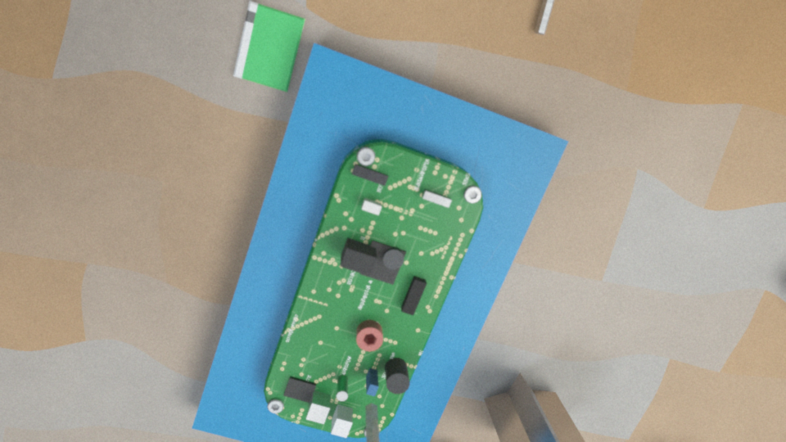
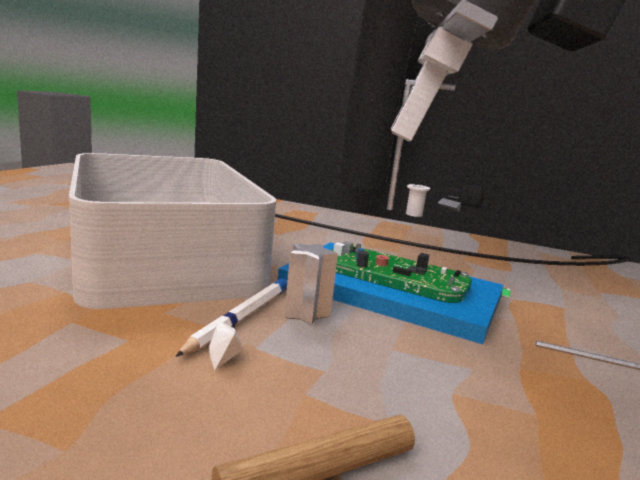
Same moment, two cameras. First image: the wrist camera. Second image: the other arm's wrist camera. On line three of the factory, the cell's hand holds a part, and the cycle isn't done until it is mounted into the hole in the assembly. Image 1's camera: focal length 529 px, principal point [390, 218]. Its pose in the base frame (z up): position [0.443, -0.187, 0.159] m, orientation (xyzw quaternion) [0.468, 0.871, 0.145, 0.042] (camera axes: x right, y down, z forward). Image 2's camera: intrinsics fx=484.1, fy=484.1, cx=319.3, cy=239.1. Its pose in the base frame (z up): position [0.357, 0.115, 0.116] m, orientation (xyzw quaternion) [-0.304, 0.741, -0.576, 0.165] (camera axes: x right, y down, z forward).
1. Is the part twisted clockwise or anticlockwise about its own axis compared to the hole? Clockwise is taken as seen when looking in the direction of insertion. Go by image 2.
anticlockwise

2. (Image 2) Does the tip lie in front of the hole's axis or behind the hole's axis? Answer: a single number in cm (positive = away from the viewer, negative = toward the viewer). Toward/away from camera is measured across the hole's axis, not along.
0.04
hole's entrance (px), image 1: [369, 339]
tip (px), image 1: [371, 408]
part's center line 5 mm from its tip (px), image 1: [371, 422]
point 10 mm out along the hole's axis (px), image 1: [370, 358]
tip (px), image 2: [389, 209]
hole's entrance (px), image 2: [382, 257]
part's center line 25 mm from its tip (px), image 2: [395, 169]
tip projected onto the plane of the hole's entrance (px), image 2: [382, 256]
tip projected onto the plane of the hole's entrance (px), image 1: [368, 340]

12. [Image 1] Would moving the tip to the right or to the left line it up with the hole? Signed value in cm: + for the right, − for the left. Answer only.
0.05
